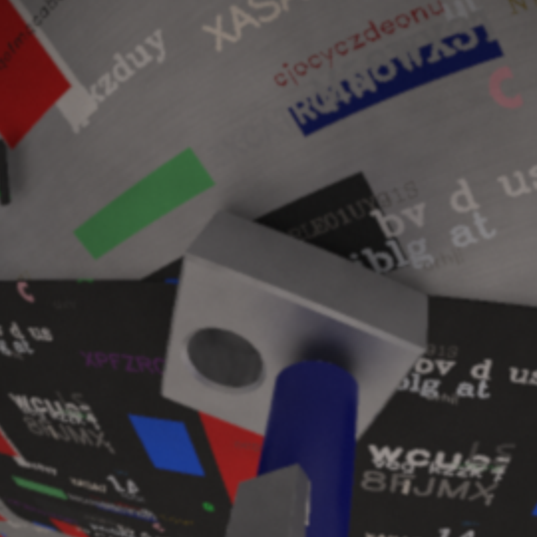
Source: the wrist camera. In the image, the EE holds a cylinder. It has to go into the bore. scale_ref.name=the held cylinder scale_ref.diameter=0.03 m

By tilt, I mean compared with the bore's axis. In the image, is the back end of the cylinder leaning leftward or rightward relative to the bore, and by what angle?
Rightward, 6°
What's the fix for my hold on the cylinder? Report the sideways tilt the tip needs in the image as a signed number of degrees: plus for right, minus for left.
6°
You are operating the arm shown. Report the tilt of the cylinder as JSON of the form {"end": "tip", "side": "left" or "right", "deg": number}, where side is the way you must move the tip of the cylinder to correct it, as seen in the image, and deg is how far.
{"end": "tip", "side": "right", "deg": 6}
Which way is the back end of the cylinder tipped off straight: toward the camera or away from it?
The back end is tipped away from the camera.
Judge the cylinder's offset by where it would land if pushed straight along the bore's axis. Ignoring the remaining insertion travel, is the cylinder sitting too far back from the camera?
No.
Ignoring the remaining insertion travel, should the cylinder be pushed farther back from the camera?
Yes.
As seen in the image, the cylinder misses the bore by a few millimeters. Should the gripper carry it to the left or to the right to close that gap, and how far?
To the left, 35 mm
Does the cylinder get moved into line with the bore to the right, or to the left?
left
